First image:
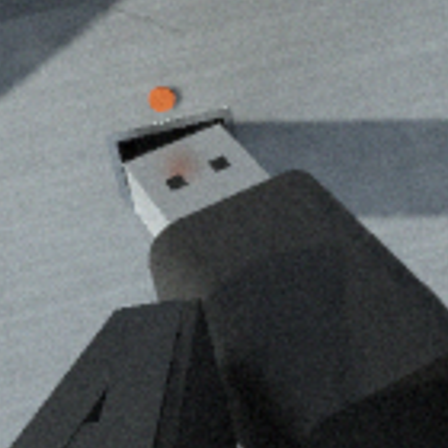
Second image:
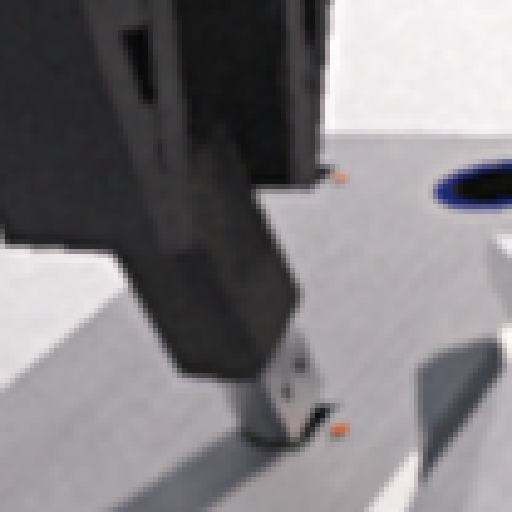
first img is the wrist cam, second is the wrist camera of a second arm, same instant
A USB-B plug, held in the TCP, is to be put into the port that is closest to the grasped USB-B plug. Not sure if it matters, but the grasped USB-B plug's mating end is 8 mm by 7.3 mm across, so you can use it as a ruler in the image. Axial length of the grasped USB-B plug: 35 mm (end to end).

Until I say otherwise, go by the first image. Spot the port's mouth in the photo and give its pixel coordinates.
[180, 171]
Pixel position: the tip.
[180, 182]
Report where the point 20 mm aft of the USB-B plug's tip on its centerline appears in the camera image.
[289, 313]
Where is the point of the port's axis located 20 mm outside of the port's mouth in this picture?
[188, 332]
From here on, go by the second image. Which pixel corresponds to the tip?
[280, 412]
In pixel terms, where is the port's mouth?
[284, 423]
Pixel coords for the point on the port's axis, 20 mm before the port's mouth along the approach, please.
[249, 249]
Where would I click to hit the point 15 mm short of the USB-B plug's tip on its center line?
[230, 313]
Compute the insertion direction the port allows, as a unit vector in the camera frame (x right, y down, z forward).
[0.22, 0.90, 0.37]
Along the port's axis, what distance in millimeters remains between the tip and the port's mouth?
1.4 mm
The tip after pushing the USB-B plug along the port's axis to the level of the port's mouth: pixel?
[283, 423]
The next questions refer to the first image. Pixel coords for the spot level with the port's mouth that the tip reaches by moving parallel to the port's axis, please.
[180, 172]
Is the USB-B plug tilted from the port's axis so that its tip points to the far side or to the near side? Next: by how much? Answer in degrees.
3 degrees to the far side
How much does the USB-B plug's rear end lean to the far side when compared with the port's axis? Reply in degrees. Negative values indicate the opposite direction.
-3
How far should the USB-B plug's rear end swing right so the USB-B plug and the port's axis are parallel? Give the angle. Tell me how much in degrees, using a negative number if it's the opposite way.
-19
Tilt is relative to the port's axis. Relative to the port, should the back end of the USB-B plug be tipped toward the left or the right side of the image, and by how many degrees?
Toward the left side, 19 degrees
